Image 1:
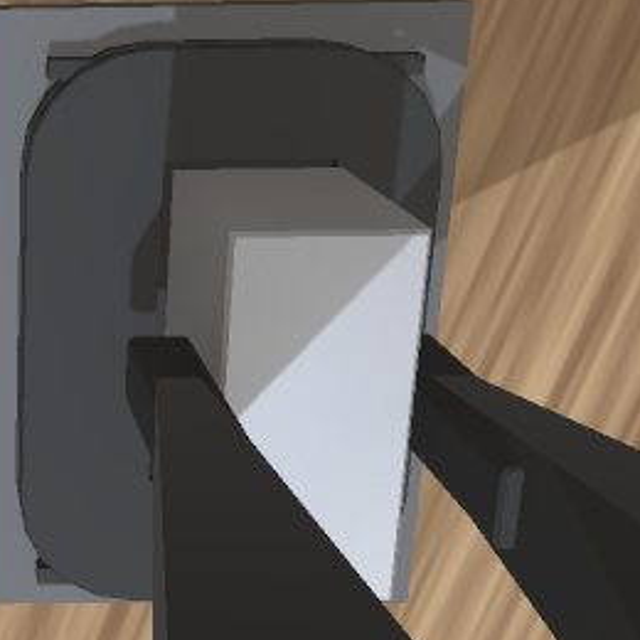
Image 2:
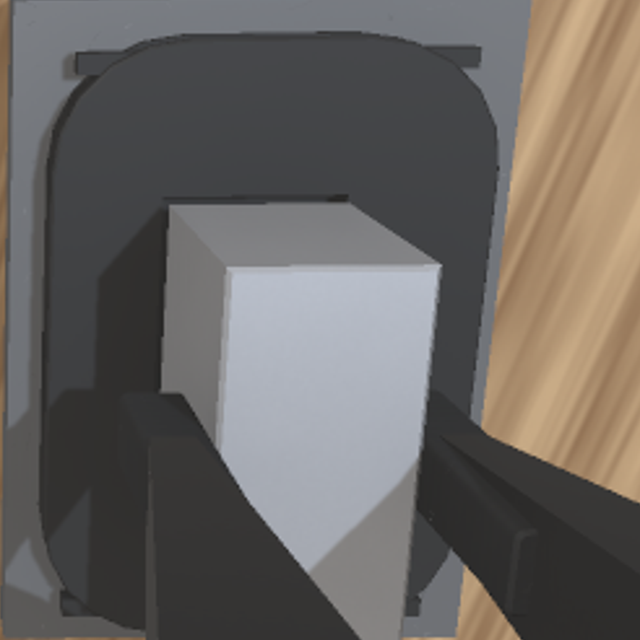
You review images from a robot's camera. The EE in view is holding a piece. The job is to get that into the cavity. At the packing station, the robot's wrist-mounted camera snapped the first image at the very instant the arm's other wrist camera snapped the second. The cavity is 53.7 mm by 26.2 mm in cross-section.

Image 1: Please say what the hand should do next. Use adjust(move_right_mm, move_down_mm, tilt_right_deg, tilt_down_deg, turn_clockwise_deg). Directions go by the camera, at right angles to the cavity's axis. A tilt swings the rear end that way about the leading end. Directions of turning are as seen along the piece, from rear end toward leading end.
adjust(-0.3, -0.1, 0, 0, 0)

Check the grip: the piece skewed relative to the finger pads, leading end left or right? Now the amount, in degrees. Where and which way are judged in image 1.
0 degrees
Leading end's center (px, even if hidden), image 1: (245, 331)
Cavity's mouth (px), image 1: (239, 326)
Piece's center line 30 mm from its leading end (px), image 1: (306, 413)
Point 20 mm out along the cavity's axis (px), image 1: (276, 376)
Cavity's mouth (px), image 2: (243, 371)
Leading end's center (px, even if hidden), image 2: (246, 377)
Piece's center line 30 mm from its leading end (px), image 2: (308, 460)
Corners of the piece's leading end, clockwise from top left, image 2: (172, 208), (342, 206), (315, 535), (156, 535)
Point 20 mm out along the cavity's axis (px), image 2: (282, 423)
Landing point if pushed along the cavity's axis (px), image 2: (242, 371)
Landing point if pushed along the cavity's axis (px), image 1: (241, 326)
